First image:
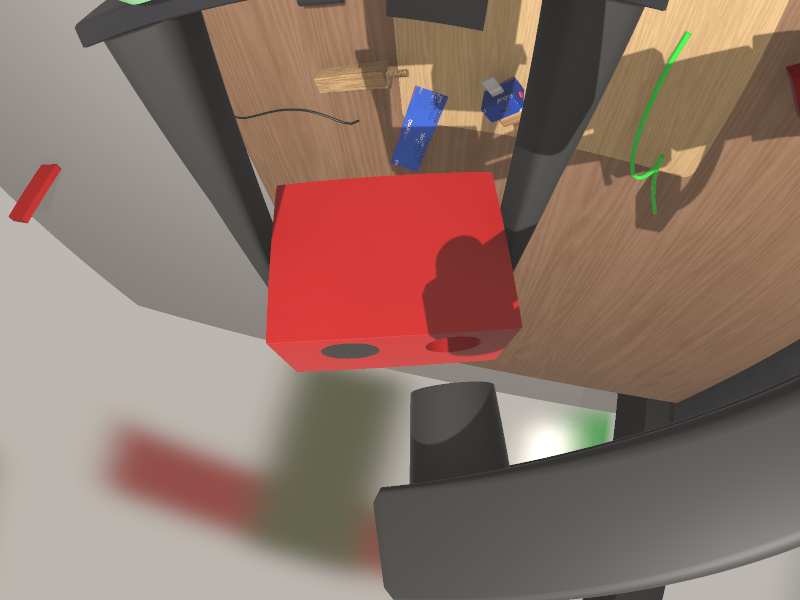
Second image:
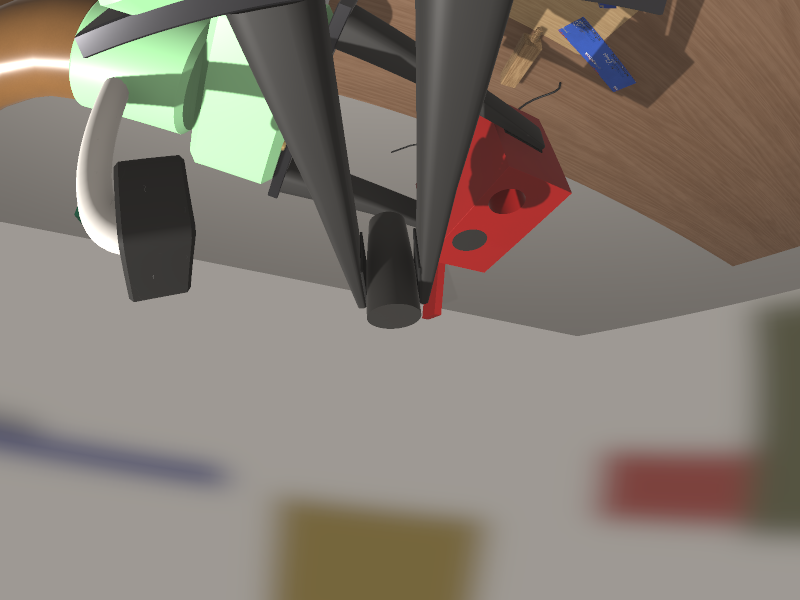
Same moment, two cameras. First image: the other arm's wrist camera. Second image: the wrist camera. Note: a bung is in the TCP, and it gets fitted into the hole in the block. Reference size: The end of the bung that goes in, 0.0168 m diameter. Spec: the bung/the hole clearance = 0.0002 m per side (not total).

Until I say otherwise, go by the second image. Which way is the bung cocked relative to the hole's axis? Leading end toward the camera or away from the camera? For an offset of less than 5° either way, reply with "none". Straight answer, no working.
none
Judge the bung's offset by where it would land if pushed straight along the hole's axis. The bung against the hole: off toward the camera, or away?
toward the camera
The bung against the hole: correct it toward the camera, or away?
away
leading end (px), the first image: (452, 390)
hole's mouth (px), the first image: (453, 344)
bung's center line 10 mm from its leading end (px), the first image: (458, 451)
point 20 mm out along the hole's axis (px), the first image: (459, 410)
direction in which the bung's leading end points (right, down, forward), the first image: [-0.06, -0.93, 0.36]
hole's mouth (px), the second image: (507, 201)
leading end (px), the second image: (387, 223)
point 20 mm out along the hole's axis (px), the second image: (517, 237)
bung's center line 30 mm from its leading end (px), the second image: (392, 293)
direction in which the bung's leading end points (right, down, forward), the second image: [-0.06, -0.88, 0.48]
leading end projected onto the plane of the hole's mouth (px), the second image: (384, 180)
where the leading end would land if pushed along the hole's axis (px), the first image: (439, 262)
